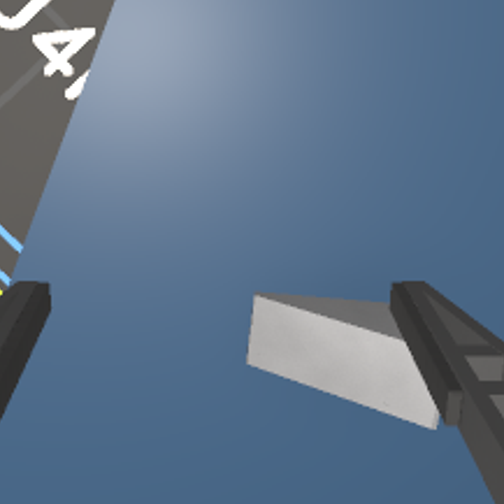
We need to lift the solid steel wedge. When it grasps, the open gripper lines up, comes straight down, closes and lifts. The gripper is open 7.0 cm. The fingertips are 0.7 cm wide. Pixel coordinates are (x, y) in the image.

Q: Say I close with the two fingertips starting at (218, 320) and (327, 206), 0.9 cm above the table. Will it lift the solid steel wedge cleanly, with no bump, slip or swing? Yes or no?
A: No
